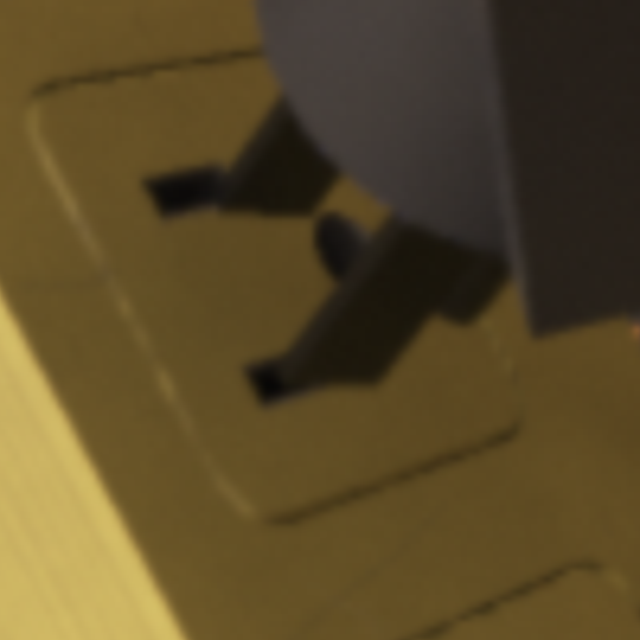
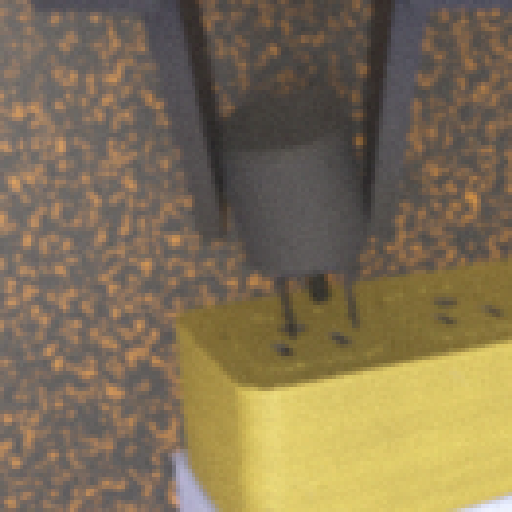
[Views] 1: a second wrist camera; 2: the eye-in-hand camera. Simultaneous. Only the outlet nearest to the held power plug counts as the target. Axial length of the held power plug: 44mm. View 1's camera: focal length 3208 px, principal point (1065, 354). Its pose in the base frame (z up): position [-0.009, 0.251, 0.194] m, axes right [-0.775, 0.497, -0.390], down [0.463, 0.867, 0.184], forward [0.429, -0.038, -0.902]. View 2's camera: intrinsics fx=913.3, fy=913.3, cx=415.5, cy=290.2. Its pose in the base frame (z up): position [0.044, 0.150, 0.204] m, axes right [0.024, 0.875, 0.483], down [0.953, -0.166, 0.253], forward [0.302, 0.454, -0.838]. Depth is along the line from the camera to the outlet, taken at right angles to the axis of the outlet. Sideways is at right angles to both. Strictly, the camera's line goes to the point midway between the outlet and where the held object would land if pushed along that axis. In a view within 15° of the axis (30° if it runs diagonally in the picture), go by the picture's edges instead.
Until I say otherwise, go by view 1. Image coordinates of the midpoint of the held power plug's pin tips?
(365, 296)
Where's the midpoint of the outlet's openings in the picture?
(293, 269)
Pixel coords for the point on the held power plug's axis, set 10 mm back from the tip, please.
(442, 194)
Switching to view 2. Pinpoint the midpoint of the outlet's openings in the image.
(302, 336)
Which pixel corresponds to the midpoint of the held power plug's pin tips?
(323, 313)
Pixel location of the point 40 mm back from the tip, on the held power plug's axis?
(286, 138)
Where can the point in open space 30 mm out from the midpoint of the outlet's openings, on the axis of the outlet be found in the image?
(296, 197)
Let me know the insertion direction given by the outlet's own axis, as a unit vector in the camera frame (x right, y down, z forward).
[0.00, 0.96, 0.29]
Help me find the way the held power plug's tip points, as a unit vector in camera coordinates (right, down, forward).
[0.12, 0.84, 0.53]
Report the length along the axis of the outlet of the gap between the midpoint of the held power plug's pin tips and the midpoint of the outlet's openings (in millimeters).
4.9 mm
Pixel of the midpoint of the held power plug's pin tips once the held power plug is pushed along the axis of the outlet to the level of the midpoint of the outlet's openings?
(323, 335)
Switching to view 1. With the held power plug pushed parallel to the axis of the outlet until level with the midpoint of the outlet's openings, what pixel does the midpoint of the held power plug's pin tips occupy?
(309, 333)
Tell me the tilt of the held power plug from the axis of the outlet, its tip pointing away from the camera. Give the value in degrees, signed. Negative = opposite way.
+8
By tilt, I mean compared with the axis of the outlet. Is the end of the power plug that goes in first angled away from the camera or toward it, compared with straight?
away
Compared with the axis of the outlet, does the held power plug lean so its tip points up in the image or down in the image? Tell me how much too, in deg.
Down, 15°
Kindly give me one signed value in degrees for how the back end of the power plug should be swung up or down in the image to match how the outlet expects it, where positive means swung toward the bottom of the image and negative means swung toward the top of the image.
+15°
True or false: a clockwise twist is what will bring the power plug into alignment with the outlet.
False
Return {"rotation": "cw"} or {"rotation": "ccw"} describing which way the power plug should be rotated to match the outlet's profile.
{"rotation": "ccw"}
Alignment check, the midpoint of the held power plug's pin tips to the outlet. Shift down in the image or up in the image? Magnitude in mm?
Up, 3.8 mm
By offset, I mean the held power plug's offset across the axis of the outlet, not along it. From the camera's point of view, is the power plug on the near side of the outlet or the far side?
The near side.
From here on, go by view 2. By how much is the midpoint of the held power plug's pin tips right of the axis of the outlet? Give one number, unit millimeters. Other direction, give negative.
+4.4
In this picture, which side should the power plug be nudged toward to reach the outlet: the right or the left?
It should be nudged toward the left.
